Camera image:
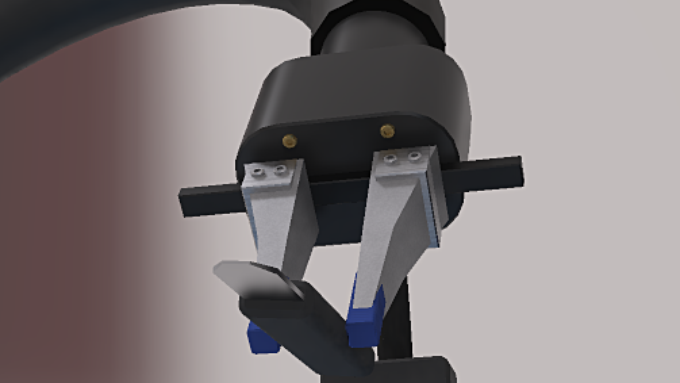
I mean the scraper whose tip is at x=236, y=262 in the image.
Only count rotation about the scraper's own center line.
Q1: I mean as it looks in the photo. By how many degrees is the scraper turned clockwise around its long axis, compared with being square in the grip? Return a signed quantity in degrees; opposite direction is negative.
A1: 5.9
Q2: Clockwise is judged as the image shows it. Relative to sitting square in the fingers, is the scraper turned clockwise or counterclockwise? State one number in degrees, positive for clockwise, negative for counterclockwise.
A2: 5.9
